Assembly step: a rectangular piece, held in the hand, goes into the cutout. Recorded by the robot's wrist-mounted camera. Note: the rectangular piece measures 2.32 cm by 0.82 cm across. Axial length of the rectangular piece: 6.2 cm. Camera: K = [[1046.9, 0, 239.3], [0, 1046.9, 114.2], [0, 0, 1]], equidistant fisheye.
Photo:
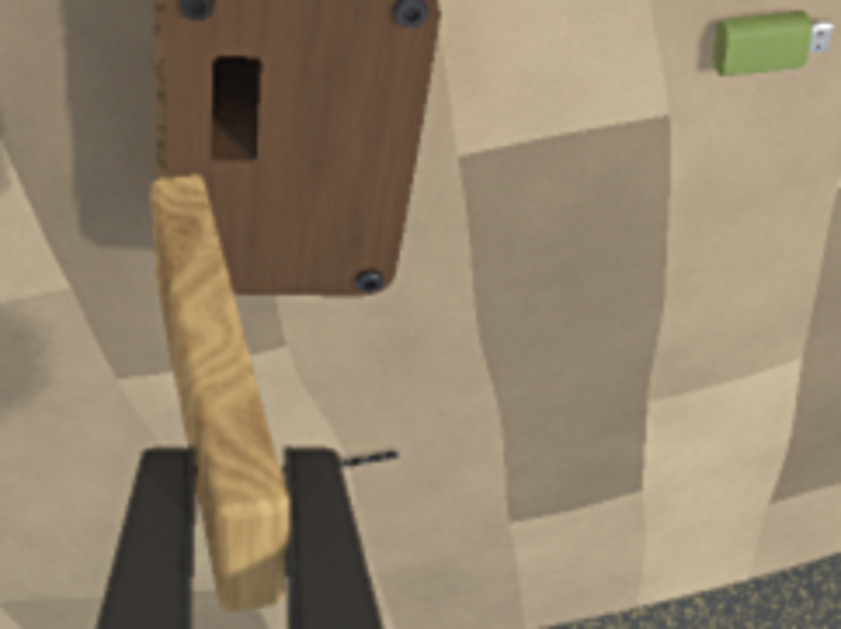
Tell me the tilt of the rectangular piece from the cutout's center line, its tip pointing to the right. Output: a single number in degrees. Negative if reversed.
-10.4
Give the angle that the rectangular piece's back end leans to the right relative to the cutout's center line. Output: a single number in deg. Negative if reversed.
10.4
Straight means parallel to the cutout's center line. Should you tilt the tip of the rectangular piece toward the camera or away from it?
toward
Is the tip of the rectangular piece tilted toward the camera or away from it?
away
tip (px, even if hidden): (178, 232)
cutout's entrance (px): (235, 111)
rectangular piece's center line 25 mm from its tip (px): (203, 343)
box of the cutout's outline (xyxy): [209, 55, 262, 162]
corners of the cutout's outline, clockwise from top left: (212, 55), (262, 56), (256, 162), (209, 161)
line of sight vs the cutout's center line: 36.1°
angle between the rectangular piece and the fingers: 10.5°
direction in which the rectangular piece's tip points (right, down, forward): [-0.18, -0.54, 0.82]
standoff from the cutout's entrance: 32 mm
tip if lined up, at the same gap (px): (234, 230)
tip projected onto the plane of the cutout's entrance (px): (187, 112)
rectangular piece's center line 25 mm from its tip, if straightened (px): (171, 351)
